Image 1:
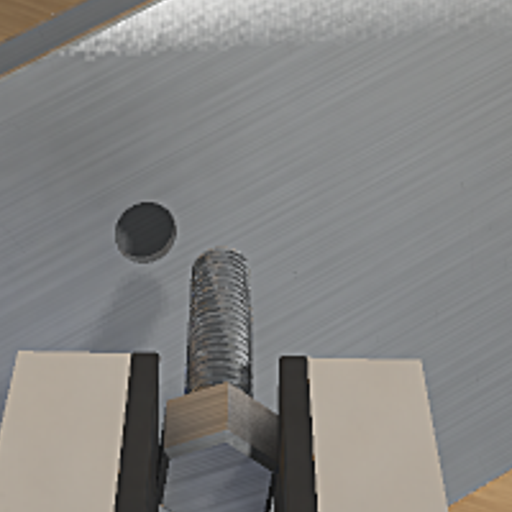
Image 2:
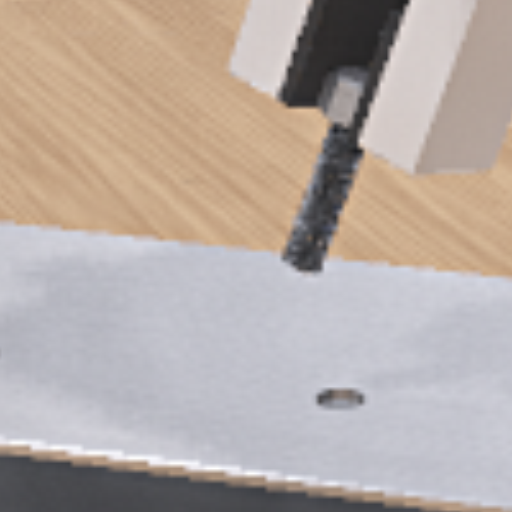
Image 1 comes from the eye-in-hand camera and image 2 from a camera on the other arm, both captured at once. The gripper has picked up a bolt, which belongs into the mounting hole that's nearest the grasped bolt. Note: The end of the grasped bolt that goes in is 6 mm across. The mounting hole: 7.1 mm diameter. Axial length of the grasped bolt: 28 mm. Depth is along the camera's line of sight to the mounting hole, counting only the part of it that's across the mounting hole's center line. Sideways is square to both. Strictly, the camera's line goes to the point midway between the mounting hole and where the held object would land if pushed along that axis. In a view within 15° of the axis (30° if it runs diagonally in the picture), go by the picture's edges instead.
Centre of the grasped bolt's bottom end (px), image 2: (300, 265)
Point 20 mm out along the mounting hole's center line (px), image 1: (176, 305)
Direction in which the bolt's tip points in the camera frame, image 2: [-0.35, 0.88, 0.32]
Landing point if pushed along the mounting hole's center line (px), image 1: (184, 201)
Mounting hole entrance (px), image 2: (340, 399)
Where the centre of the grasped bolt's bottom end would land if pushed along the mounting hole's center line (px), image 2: (301, 398)
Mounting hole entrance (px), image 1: (145, 232)
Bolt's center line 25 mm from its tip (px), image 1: (217, 463)

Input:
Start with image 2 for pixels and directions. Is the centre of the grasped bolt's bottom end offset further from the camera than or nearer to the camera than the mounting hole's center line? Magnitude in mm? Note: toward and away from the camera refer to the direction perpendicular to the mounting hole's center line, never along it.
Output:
0 mm
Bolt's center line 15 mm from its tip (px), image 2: (336, 166)
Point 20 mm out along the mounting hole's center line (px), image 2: (341, 269)
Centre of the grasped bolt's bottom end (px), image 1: (221, 270)

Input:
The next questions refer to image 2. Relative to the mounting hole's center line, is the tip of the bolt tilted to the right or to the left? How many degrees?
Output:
Left, 18.9 deg

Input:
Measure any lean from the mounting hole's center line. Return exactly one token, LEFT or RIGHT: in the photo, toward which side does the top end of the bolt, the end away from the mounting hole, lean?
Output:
RIGHT

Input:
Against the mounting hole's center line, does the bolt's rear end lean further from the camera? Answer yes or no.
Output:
Yes

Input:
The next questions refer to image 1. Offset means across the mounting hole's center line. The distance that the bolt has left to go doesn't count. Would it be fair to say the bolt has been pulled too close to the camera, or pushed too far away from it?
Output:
pulled
